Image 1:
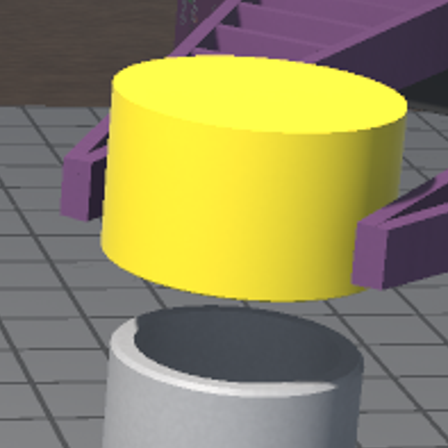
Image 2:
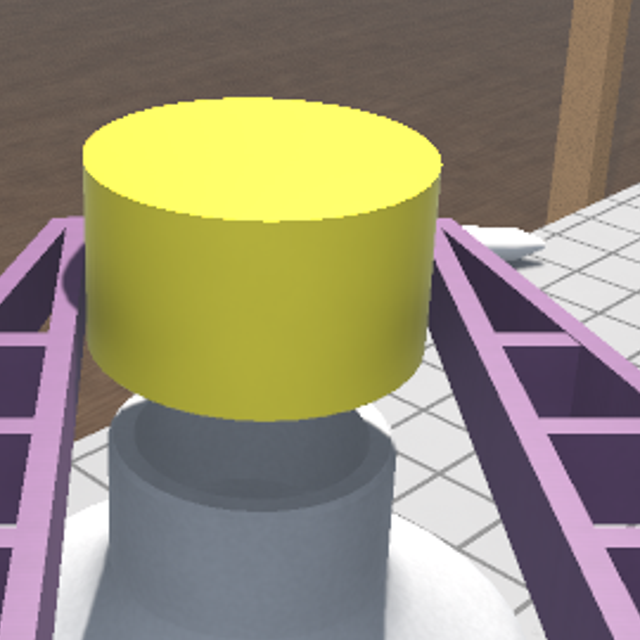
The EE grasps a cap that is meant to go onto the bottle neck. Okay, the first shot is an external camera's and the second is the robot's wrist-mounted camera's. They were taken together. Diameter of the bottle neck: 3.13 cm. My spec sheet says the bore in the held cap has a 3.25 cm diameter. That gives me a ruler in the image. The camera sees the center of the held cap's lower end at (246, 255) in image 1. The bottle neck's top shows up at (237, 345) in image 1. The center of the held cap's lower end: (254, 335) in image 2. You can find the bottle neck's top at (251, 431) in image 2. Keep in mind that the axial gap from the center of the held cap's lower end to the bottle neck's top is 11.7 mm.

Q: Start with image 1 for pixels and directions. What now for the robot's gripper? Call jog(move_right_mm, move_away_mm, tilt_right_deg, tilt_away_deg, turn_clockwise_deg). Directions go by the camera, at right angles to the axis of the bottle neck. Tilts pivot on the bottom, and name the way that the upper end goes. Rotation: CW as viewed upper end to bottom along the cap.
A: jog(0.0, 0.0, 0, 0, 0)
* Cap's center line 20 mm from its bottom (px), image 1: (260, 96)
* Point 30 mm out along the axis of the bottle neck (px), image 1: (258, 110)
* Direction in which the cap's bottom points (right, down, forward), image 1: [-0.08, 0.96, 0.27]
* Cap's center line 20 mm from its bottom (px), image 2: (260, 156)
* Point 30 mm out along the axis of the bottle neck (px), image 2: (259, 172)
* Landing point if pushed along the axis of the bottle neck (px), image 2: (251, 431)
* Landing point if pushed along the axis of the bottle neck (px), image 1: (237, 345)
